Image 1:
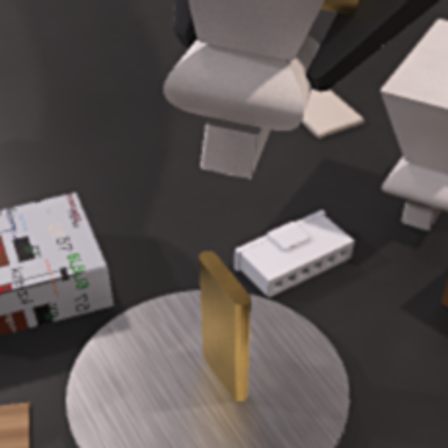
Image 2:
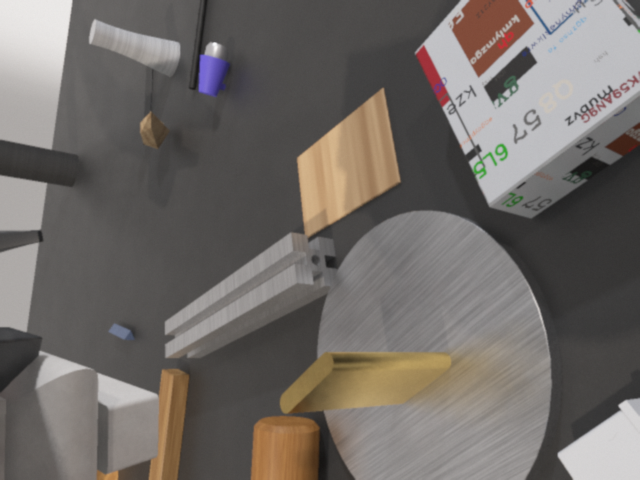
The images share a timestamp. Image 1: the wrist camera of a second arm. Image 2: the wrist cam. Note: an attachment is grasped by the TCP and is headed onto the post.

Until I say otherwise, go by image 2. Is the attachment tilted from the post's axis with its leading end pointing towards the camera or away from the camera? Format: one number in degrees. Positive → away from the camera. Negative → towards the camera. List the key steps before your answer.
If it were straight, the attachment would be seen about 74° from end-on
It's seen about 63° from end-on
Its rear end leans 74 - 63 = 11° towards the camera, so its leading end points away from the camera
=> 11
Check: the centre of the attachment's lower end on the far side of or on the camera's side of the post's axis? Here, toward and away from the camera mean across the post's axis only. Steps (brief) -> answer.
Image 2: leading end at [115, 407], post at [305, 384]
Image 1: leading end at [237, 148], post at [224, 277]
Let g be the gap along the axis, d the offset away from image 2's camera, and s the offset downward in image 2
s ≈ 2.9 mm
In image 2 it looks 38.7 mm out along the axis: 0.82 g + 0.58 d - 0.01 s = 38.7
In image 1 it looks 29.6 mm out along the axis: 0.75 g - 0.66 d + 0.03 s = 29.6
Solving: g = 43.7 mm, d = 5.0 mm
=> Far side
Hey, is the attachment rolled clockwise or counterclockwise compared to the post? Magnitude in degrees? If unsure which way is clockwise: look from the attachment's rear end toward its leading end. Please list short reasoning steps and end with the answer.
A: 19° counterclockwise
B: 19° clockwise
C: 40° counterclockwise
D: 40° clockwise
Across its leading end, its midline runs from [114, 436] to [115, 378]
Matched to the post, that would run from [124, 434] to [106, 382]
So it's rolled about 40° clockwise
=> D
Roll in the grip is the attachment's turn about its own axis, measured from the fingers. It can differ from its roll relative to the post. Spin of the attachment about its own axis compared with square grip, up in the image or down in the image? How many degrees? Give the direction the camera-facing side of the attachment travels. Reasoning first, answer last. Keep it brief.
Across its leading end, its midline runs from [114, 436] to [115, 378]
Square in the fingers, that would run from [109, 431] to [121, 383]
So it's rolled about 24° up in the image
=> 24° up
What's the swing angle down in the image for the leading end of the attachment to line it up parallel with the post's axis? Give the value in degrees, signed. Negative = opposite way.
9
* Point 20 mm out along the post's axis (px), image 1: [224, 219]
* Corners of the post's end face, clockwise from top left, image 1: [196, 255], [211, 249], [254, 300], [237, 307]
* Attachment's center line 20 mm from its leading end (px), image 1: [251, 58]
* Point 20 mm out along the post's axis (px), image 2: [232, 387]
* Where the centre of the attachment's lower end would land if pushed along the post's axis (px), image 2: [294, 396]
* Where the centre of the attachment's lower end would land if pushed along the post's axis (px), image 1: [235, 288]
